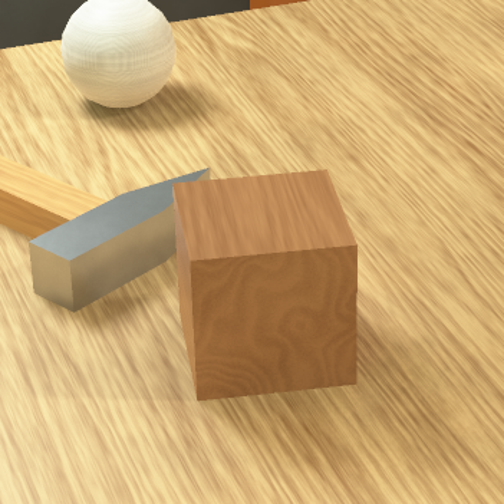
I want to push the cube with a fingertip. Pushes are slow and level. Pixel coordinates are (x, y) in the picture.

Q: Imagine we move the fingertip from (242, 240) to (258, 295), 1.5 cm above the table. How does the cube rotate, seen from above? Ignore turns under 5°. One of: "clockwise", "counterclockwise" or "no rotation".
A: no rotation
